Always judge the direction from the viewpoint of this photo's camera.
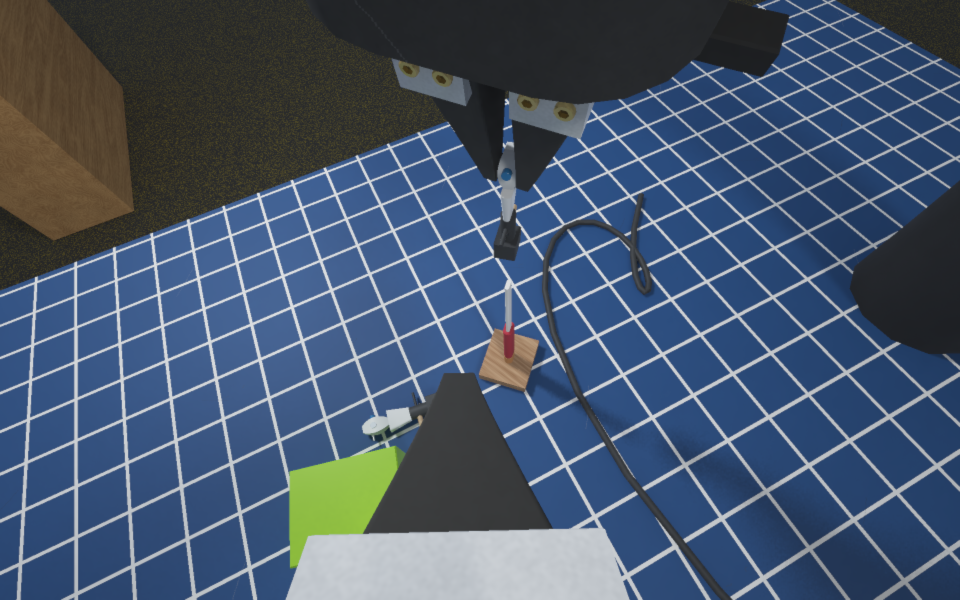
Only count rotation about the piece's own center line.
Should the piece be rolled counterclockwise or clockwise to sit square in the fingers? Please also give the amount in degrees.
7° clockwise

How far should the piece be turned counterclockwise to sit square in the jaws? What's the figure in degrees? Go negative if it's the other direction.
-7
